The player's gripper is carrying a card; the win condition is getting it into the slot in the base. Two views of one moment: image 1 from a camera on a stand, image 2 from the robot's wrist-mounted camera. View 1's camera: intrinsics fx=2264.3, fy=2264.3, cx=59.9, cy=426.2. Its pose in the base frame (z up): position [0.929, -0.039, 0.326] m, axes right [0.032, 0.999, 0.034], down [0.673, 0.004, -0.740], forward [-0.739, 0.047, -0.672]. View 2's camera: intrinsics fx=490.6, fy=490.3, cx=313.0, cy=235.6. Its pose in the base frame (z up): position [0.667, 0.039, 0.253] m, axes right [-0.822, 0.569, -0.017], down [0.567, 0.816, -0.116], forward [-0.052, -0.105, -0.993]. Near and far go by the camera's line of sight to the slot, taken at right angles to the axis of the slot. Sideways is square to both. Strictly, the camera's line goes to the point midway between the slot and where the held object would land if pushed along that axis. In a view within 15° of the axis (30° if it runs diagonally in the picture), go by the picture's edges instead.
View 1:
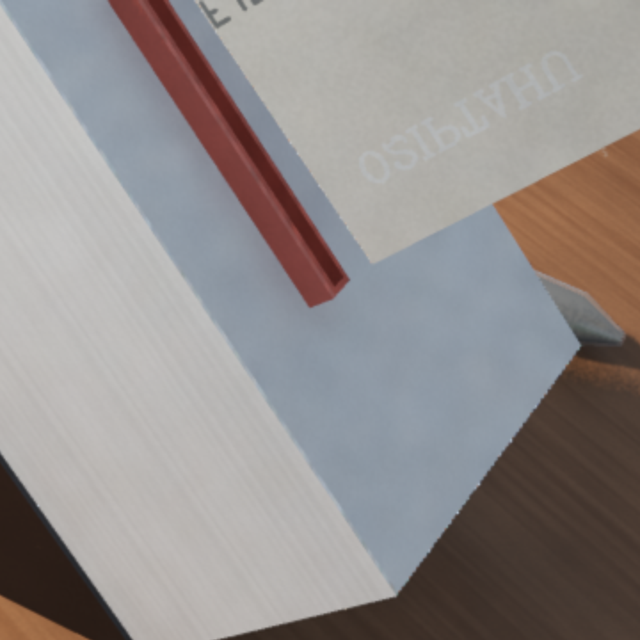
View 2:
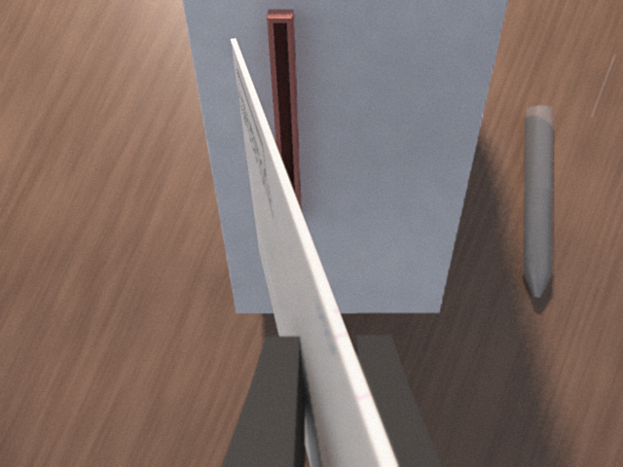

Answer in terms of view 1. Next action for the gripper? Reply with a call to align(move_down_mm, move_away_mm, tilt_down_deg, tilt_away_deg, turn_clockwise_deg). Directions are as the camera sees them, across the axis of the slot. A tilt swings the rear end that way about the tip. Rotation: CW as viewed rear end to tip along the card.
align(0.4, 8.0, 4, -14, 1)
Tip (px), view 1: (269, 109)
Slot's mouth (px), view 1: (238, 127)
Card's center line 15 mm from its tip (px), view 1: (355, 60)
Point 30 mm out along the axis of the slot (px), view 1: (388, 55)
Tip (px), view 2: (249, 161)
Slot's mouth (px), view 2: (286, 140)
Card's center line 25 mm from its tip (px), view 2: (267, 226)
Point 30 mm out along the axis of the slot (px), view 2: (279, 212)
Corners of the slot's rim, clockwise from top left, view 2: (272, 22), (287, 22), (296, 228), (286, 228)
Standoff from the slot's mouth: 13.4 mm
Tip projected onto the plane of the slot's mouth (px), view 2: (255, 133)
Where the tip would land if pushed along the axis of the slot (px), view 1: (205, 140)
